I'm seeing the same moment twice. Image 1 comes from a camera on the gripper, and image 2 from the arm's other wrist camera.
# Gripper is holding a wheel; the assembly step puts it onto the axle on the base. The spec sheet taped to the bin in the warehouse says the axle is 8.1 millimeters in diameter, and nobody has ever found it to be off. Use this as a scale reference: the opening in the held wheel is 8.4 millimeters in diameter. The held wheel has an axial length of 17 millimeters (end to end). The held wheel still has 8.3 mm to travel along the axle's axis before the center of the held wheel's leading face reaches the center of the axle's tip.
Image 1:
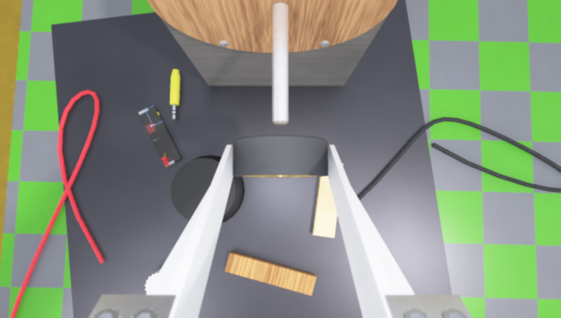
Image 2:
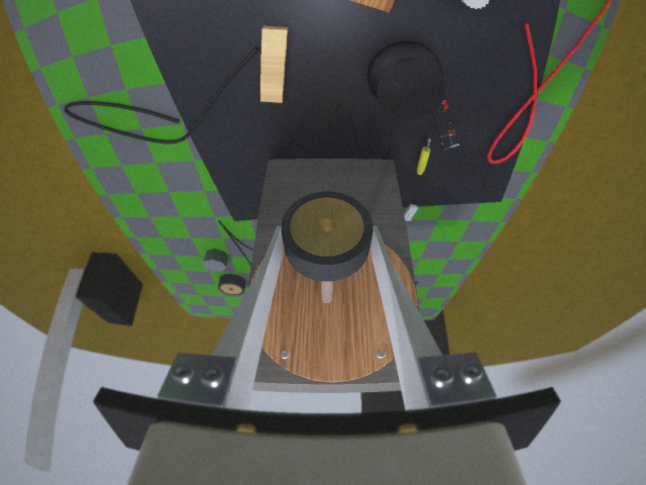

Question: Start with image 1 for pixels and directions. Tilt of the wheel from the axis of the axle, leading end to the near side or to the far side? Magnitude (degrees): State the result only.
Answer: 0°
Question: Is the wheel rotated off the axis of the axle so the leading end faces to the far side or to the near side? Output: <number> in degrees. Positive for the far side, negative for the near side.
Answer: 0
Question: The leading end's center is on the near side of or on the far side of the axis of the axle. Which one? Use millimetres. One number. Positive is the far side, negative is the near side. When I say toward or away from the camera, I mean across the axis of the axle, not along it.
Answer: 0.1
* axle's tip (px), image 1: [280, 124]
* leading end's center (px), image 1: [280, 141]
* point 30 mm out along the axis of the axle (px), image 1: [280, 185]
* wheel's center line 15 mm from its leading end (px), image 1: [280, 171]
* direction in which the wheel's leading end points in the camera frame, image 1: [0.00, -1.00, 0.08]
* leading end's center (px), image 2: [326, 244]
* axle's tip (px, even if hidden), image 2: [327, 252]
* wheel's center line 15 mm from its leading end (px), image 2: [326, 227]
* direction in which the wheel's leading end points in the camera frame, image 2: [0.00, 0.58, 0.82]
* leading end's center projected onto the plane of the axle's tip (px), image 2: [326, 252]
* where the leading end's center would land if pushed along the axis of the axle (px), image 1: [280, 124]
